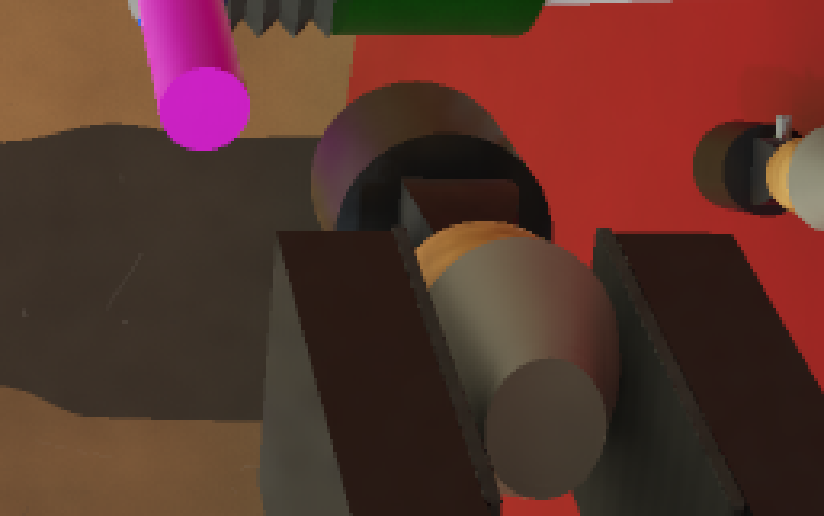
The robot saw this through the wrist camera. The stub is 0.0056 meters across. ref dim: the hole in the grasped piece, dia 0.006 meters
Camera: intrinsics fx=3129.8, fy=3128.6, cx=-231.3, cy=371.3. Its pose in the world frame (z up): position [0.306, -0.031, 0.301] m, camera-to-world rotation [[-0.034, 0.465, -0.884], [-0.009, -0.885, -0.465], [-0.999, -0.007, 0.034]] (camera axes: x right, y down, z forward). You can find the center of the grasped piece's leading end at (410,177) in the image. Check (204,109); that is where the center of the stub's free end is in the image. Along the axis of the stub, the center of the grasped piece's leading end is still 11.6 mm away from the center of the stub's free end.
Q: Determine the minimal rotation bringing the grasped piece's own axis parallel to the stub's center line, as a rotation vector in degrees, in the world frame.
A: [0, 3, -12]

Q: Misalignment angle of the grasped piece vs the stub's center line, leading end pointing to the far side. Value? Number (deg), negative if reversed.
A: 12

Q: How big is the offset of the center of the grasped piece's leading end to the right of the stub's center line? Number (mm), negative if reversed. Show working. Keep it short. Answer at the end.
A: Leading end at (410,177), stub at (204,109)
Gap along the axis ≈ 11.6 mm
Pushed straight on, it lands at (382,101)
Its miss has a component of 173.2 px right
Scale that way ≈ 16.41 px/mm
Offset = 173.2 / 16.41 = 10.6 mm
Final answer: 10.6

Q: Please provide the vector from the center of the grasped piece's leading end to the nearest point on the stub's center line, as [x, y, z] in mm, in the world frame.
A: [0.0, -0.6, 10.9]

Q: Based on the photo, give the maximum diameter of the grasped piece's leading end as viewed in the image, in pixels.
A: 203 px

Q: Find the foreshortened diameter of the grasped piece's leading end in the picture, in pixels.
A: 191 px

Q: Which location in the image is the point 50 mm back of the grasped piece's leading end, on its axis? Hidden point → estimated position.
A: (544,427)

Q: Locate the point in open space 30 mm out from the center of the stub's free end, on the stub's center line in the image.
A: (254,328)

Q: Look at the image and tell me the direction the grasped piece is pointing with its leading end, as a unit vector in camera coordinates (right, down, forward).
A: [0.08, -0.28, 0.96]

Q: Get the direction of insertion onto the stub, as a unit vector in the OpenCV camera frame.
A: [0.03, -0.47, 0.88]

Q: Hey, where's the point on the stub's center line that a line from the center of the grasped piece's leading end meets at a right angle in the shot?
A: (222,186)
